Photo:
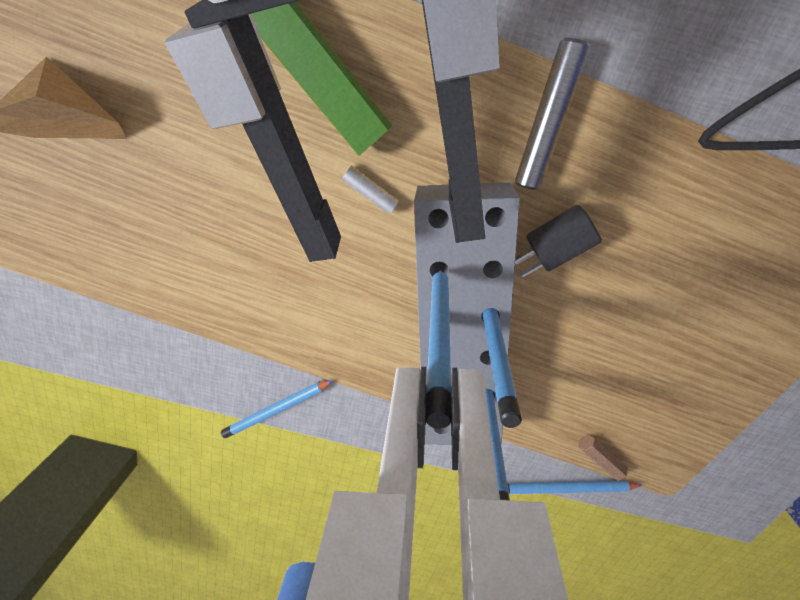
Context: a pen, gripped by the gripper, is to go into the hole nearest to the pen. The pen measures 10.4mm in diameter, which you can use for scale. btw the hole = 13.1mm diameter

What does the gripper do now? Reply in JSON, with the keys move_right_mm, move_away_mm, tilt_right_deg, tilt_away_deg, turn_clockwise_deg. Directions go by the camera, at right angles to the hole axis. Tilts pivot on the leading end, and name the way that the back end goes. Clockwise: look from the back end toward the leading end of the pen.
{"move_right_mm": -0.9, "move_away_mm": 0.5, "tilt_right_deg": 0, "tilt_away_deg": 0, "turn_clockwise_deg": 0}
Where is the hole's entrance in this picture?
[439, 270]
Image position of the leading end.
[440, 271]
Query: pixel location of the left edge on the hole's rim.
[429, 270]
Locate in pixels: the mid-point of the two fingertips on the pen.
[438, 388]
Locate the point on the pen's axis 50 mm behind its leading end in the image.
[440, 306]
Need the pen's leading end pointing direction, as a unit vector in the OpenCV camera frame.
[0.09, -0.46, 0.88]
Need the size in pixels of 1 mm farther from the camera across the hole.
1.4
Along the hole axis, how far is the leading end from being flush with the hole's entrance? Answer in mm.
2.9 mm
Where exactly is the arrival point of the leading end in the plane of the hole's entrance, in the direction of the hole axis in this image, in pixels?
[440, 269]
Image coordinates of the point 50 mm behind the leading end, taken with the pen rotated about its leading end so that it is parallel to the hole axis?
[440, 306]
